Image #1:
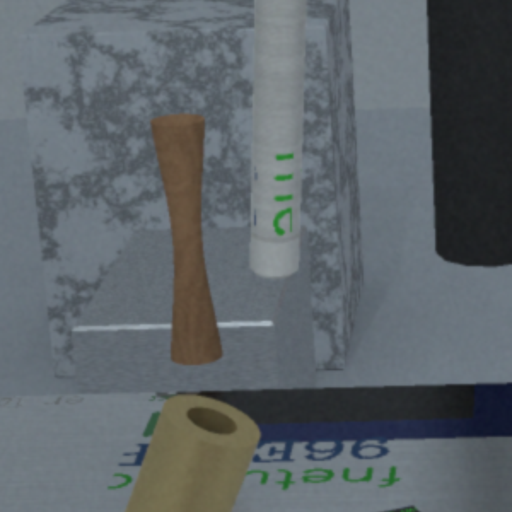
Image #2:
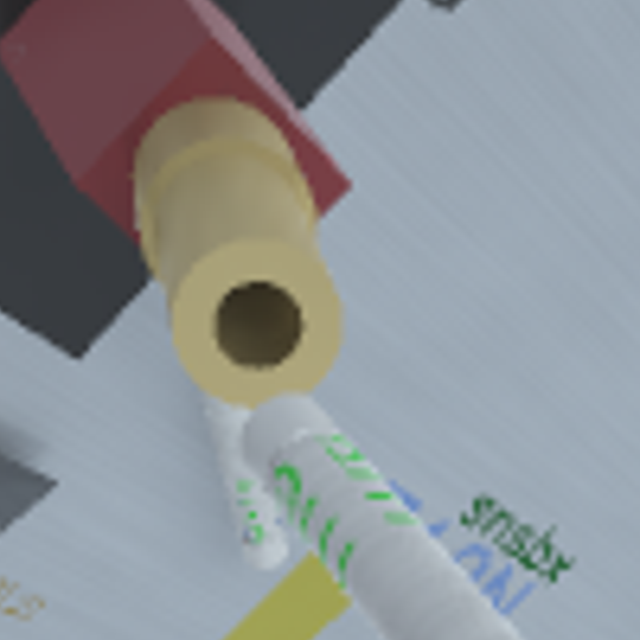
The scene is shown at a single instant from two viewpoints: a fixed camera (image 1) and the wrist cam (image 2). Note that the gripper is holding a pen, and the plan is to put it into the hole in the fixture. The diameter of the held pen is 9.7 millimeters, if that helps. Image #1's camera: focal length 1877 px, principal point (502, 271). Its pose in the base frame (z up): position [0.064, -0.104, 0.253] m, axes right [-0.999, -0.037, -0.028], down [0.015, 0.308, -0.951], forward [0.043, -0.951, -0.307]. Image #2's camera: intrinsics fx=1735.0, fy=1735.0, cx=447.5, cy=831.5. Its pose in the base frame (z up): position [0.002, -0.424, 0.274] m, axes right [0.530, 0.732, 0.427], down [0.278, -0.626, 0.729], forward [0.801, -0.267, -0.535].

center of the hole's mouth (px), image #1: (212, 420)
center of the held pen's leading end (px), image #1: (274, 270)
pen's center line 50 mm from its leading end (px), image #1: (279, 31)
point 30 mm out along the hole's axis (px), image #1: (259, 292)
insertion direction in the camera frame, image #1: [-0.37, 0.88, 0.30]
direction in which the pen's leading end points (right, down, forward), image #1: [-0.07, 0.91, 0.42]
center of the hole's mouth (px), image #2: (258, 326)
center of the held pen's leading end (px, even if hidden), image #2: (279, 432)
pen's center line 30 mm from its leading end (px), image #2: (404, 583)
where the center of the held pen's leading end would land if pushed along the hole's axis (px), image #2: (247, 322)
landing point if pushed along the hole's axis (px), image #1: (218, 421)
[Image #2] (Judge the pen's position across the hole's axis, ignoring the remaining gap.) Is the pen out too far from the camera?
No
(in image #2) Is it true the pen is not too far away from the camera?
Yes
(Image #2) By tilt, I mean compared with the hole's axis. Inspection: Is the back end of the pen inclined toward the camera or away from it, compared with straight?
The back end is inclined 12° away from the camera.
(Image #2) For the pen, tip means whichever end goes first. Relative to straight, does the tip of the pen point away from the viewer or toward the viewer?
toward
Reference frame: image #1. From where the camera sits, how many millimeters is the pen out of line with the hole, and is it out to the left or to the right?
1.2 mm, to the right
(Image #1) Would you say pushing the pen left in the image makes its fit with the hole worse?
No
